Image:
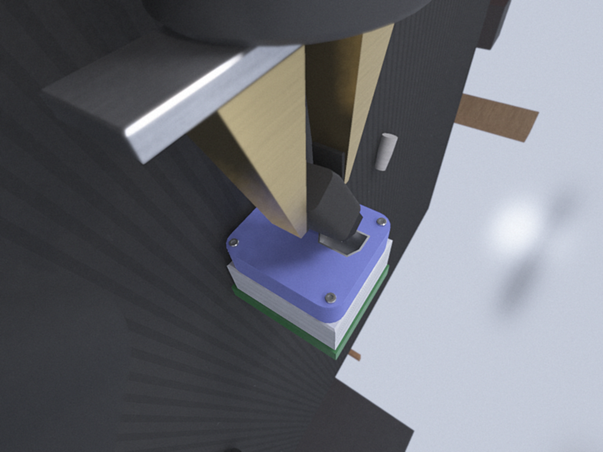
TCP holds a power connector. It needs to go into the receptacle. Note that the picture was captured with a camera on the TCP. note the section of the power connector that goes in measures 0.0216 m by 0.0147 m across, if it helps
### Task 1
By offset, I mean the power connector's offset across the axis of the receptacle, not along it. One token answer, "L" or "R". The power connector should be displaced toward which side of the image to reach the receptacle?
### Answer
R
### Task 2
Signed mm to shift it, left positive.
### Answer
-1.9 mm
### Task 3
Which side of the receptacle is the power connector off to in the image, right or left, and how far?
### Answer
Left, 1.9 mm
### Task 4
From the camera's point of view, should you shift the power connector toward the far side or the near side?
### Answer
The near side
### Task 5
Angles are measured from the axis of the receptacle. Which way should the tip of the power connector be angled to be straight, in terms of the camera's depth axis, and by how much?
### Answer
Toward the camera, 18°
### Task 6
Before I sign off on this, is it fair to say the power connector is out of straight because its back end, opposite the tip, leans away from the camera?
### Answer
No
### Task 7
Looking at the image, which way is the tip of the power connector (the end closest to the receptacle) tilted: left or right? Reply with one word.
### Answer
right
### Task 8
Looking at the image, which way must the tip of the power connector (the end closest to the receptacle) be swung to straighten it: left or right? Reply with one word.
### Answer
left
